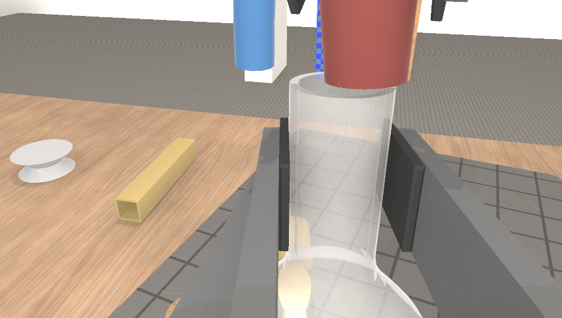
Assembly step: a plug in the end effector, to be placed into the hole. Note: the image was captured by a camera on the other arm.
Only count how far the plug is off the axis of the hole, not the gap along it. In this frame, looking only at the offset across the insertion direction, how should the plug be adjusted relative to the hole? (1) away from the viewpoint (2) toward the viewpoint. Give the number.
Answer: 1
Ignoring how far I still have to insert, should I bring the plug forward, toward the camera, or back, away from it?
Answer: I should bring it back.
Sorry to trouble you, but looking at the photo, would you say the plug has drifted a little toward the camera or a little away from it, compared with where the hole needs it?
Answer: toward
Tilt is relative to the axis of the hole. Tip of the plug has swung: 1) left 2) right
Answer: 2
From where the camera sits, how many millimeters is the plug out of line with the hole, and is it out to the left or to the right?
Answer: 4.6 mm, to the right
